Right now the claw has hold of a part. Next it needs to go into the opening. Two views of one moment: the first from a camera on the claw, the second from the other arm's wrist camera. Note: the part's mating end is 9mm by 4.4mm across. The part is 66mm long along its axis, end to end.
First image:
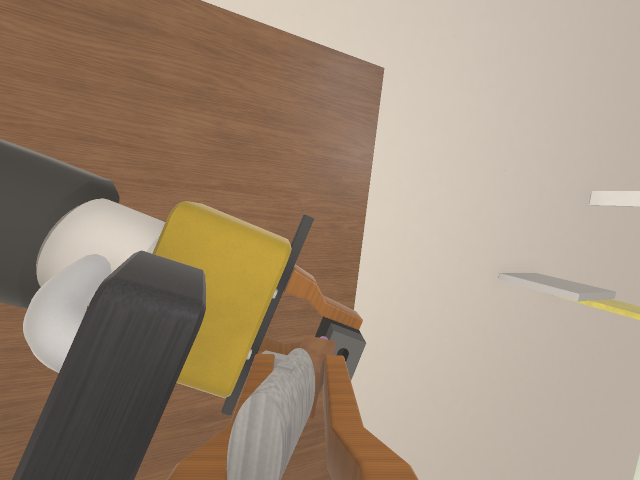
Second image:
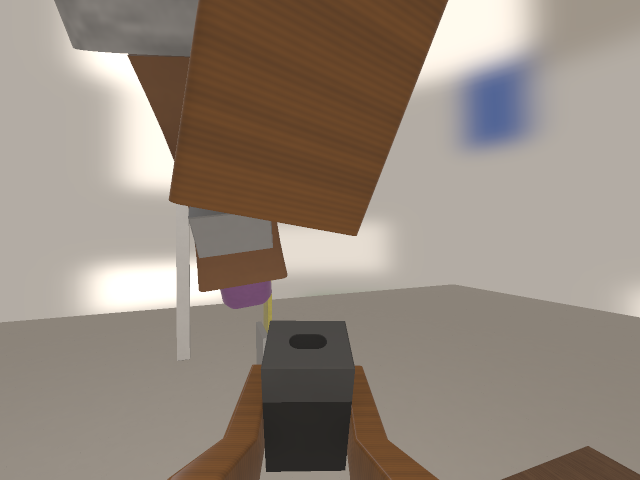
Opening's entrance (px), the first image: (341, 357)
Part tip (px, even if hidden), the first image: (323, 346)
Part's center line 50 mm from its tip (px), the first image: (282, 411)
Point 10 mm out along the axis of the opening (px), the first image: (344, 367)
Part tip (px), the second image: (248, 298)
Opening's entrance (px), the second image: (308, 341)
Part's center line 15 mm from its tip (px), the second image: (238, 235)
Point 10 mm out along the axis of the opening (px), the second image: (308, 310)
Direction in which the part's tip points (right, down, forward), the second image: [-0.05, 0.80, 0.60]
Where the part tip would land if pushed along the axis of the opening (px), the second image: (254, 395)
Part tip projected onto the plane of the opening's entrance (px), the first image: (319, 325)
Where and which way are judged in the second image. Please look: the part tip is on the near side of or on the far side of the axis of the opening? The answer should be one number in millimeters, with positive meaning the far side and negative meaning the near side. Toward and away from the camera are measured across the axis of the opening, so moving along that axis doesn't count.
-15.9
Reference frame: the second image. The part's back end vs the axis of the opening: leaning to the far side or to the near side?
Near side
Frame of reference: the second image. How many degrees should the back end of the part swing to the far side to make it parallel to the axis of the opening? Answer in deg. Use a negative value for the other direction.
17.3
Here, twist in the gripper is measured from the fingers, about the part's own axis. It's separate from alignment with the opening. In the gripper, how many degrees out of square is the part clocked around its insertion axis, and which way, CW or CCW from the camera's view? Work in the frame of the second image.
5.4° CW
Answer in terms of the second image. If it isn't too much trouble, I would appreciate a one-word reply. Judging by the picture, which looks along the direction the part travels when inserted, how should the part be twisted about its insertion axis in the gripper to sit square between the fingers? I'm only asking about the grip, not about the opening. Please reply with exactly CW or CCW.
CCW
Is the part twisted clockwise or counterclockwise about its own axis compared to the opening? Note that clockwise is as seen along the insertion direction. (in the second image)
Counterclockwise
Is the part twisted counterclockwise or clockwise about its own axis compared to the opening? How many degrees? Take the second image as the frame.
Counterclockwise, 14.8°
